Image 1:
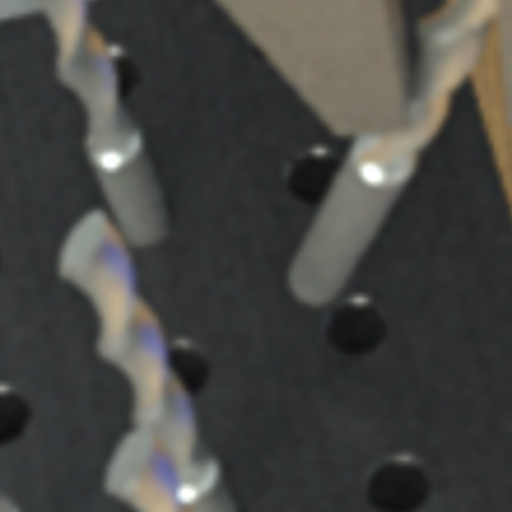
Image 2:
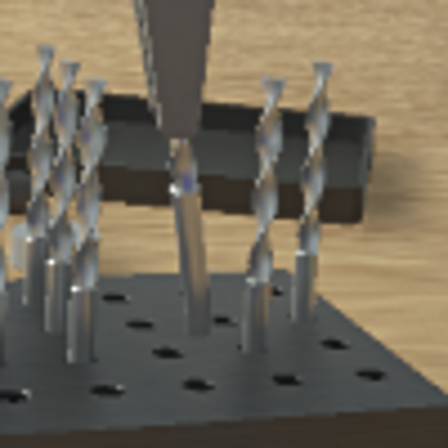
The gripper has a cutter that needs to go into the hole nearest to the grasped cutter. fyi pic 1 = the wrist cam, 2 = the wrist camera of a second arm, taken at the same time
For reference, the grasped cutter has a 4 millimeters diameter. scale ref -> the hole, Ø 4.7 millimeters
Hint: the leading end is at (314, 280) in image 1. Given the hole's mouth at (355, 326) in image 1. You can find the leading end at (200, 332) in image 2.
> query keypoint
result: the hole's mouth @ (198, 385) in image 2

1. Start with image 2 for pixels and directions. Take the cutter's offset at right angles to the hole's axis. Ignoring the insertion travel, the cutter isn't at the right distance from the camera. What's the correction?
Bring it closer to the camera.
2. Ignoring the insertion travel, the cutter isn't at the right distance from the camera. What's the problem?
It's too far from the camera.
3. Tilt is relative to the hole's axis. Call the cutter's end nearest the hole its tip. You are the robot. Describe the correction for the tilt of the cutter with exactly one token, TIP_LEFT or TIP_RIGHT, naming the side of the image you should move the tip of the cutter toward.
TIP_LEFT
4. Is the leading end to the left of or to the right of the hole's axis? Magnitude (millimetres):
0.3 mm left
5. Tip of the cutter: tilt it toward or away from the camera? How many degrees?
Toward, 18.9°
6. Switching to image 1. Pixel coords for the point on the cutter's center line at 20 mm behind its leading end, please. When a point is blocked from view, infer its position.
(367, 185)
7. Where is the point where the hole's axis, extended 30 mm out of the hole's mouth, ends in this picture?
(304, 110)
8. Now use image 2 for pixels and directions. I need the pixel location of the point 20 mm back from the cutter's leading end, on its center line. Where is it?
(188, 220)
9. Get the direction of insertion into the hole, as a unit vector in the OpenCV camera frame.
[-0.05, 0.96, 0.27]
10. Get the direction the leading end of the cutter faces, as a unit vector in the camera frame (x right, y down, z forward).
[0.12, 0.82, 0.56]
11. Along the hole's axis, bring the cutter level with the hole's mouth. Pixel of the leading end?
(197, 379)
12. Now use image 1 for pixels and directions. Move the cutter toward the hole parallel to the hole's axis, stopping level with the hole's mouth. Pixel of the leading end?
(327, 327)
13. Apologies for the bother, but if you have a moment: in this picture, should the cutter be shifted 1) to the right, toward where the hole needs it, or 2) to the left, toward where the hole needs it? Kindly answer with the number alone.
1
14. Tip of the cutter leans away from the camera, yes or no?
Yes
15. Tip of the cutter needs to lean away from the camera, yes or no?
No
